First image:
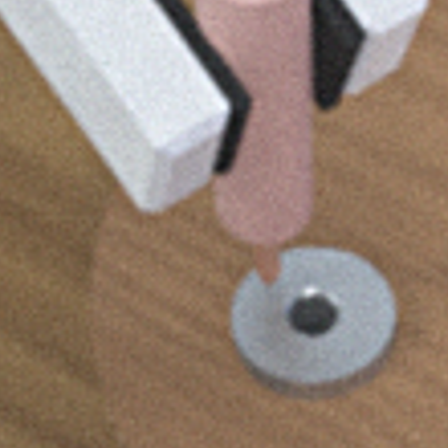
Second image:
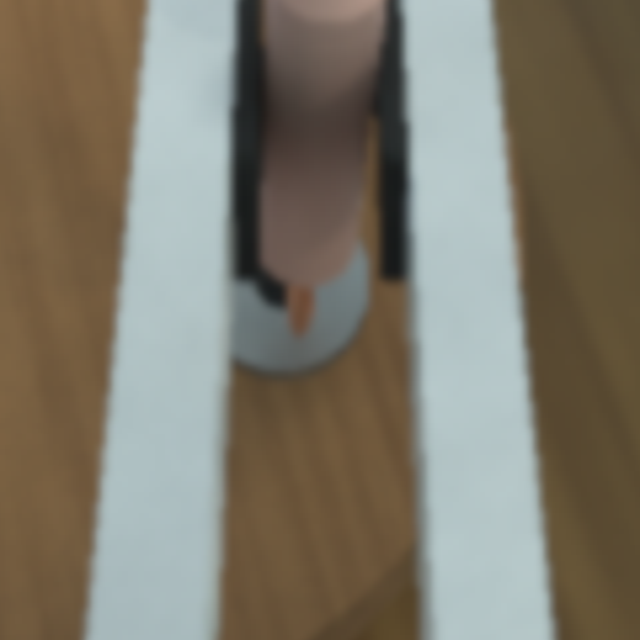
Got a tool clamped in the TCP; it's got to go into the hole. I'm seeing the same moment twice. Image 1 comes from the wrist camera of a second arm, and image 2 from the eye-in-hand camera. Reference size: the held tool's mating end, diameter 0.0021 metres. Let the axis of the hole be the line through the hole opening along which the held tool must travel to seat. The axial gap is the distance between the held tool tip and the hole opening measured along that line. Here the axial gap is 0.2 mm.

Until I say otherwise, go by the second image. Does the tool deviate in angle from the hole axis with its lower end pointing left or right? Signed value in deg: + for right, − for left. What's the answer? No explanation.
-3.1

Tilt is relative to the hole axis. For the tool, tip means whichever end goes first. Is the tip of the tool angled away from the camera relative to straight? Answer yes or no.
no

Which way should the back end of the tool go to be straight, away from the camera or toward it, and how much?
Toward the camera, 10.8 degrees.

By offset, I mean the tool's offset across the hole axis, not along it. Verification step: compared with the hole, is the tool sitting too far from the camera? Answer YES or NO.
NO

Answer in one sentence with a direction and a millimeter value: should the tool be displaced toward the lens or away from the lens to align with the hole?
It should be displaced 4.7 mm away from the lens.
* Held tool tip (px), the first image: (269, 286)
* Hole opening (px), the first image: (313, 313)
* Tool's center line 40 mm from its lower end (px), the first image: (255, 40)
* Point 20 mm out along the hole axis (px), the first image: (292, 168)
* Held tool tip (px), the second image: (298, 337)
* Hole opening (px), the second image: (282, 280)
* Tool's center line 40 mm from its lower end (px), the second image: (321, 63)
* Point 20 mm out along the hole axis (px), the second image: (279, 199)
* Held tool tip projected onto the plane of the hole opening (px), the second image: (298, 338)
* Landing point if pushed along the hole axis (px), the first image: (269, 287)
